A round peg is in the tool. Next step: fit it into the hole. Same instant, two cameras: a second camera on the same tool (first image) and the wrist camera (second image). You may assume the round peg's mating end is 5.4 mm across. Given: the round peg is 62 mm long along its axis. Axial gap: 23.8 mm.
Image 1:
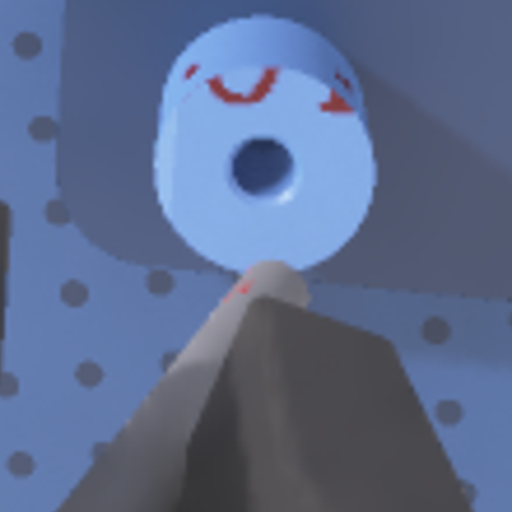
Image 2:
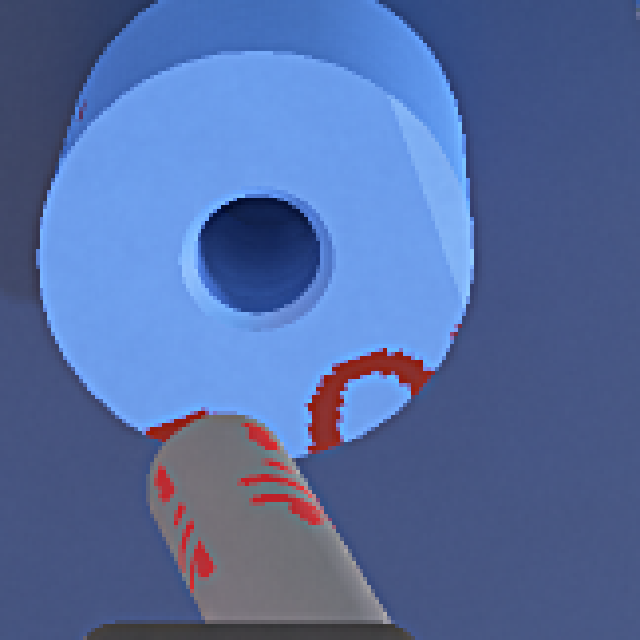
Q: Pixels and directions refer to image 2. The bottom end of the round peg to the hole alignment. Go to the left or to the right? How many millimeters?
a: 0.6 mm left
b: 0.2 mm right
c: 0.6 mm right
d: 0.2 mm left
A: c
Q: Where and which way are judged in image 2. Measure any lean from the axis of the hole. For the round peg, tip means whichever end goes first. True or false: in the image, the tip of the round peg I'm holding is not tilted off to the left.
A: False
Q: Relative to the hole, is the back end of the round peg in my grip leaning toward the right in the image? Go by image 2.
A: Yes
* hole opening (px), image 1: (263, 171)
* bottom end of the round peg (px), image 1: (274, 293)
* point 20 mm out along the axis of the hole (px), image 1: (266, 268)
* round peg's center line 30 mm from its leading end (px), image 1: (165, 445)
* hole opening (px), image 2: (257, 259)
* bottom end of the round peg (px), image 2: (217, 477)
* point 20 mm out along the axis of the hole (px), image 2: (238, 436)
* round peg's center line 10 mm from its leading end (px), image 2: (281, 594)
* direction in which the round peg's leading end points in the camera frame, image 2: [-0.36, -0.21, 0.91]
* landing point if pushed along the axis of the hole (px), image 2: (243, 259)
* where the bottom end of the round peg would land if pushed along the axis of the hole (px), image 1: (270, 174)
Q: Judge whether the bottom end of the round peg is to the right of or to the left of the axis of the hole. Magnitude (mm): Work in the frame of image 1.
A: right, 0.6 mm
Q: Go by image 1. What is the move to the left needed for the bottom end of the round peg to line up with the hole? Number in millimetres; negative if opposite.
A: 0.6
